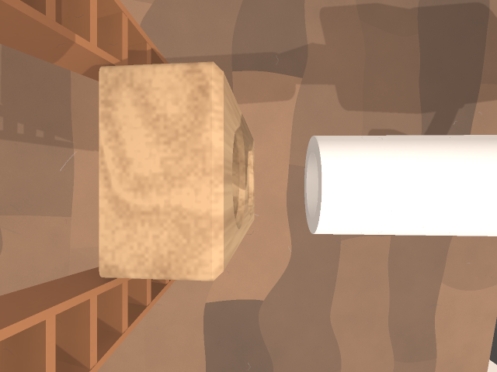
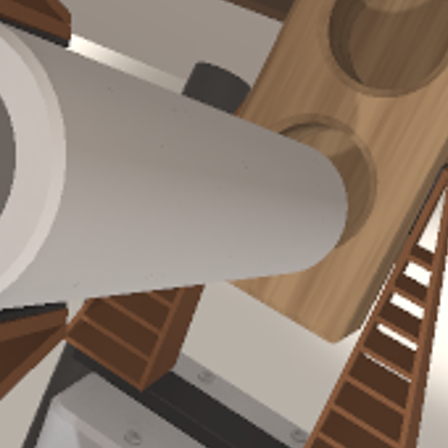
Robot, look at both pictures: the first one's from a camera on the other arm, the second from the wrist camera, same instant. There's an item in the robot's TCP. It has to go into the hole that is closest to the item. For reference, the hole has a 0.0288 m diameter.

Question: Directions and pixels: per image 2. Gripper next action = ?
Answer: Swing the item's tail end 2.1° toward the bottom of the picture, pivoting on its tip. Shift the item 5 mm toward the top of the picture. Then guide it straight in.
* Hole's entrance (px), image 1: (240,176)
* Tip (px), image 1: (311,184)
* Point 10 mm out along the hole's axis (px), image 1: (271,176)
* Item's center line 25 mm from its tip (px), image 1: (399,185)
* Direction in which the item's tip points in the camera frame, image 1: [-1.00, 0.00, 0.05]
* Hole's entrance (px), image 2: (307,183)
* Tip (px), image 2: (281,206)
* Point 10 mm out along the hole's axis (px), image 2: (295,182)
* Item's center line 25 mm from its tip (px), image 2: (246,202)
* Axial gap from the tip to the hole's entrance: 22 mm
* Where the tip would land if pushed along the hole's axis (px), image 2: (308,206)
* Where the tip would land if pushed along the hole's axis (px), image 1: (238,184)
